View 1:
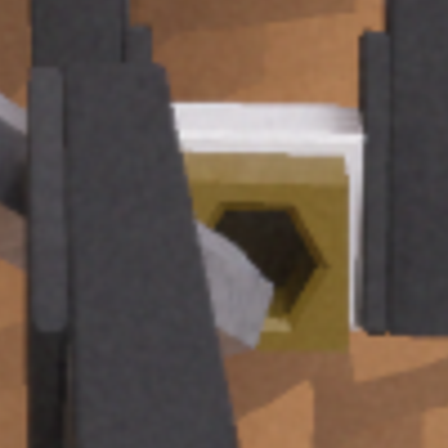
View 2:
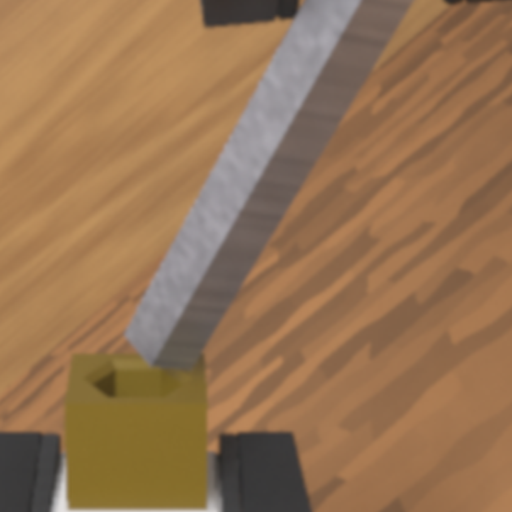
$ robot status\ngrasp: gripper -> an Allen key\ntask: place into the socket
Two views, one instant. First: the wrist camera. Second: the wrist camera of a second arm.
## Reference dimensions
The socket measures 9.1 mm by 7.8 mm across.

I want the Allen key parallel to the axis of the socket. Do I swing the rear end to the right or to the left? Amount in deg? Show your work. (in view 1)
Tip at (221, 306)
30 mm back along its center line: (46, 204)
If it were straight, that would be at (217, 433)
The difference has a component of 173.7 px to the left
At about 16.38 px/mm, that's 173.7 / 16.38 = 10.6 mm
Its rear end leans asin(10.6 / 30) = 21° that way, so its tip points to the right
So: Right, 21 degrees

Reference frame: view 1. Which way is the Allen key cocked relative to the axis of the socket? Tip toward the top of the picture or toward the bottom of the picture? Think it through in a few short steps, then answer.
Tip at (221, 306)
30 mm back along its center line: (46, 204)
If it were straight, that would be at (217, 433)
The difference has a component of 205.5 px toward the top of the picture
At about 16.36 px/mm, that's 205.5 / 16.36 = 12.6 mm
Its rear end leans asin(12.6 / 30) = 25° that way, so its tip points toward the bottom of the picture
So: Down

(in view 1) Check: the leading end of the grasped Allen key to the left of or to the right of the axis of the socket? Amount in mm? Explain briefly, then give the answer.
Tip at (221, 306), socket at (255, 266)
Gap along the axis ≈ 2.9 mm
Pushed straight in, it lands at (221, 296)
Its miss has a component of 34.0 px to the left
Scale that way ≈ 13.88 px/mm
Offset = 34.0 / 13.88 = 2.4 mm
So: Left, 2.4 mm

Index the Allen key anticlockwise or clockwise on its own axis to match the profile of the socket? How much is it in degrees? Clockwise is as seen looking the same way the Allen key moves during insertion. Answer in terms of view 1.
Clockwise, 17 degrees

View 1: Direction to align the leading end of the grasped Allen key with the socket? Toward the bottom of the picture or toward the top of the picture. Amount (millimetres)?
Up, 2.2 mm

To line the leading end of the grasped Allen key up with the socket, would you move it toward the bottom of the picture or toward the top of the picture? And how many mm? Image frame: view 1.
Up, 2.2 mm
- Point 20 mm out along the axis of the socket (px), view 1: (257, 340)
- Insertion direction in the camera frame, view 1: [0.06, -0.01, 1.00]
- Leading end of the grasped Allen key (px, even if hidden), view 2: (162, 341)
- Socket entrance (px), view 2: (137, 377)
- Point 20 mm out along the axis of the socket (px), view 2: (136, 181)
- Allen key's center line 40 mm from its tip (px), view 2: (336, 36)
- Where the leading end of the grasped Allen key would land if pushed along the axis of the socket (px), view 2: (162, 369)

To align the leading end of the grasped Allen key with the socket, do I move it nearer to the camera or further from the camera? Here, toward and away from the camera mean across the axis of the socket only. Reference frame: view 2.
Nearer
